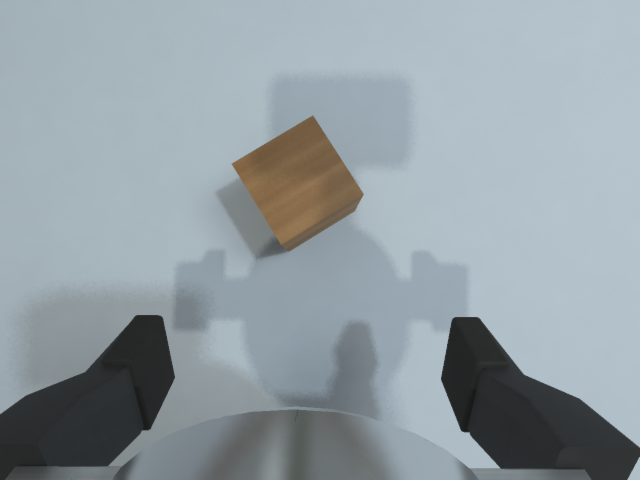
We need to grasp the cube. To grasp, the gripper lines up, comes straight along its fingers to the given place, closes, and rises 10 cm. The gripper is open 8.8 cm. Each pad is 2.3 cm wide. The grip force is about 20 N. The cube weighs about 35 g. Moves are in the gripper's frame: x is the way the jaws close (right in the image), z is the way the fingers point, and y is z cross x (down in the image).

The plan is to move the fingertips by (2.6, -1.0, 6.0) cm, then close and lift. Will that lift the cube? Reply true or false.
false

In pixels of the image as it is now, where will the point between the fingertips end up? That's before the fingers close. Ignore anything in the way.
(369, 242)

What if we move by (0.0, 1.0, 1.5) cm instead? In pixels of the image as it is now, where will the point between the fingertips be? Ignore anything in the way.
(309, 343)

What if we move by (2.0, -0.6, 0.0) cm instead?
(371, 333)

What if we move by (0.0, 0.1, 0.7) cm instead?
(308, 337)
